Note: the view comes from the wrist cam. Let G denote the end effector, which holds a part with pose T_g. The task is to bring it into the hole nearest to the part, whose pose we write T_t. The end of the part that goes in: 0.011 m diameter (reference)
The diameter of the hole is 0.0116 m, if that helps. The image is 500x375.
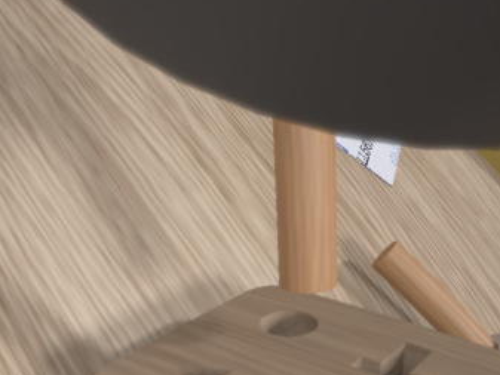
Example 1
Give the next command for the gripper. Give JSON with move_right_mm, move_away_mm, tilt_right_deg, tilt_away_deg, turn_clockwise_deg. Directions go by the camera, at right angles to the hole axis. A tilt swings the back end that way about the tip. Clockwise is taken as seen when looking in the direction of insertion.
{"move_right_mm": -3.7, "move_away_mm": 3.0, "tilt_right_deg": 1, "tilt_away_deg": -4, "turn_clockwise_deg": 0}

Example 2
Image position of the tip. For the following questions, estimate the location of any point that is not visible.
(308, 284)

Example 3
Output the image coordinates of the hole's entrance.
(288, 323)

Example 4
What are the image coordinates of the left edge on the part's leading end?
(278, 284)

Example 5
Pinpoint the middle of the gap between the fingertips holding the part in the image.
(299, 97)

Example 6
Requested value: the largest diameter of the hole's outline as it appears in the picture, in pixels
58

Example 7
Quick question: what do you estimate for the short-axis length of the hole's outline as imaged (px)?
26

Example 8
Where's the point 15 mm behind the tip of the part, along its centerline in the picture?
(306, 206)

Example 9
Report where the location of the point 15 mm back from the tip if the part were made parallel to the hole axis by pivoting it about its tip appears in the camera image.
(307, 207)
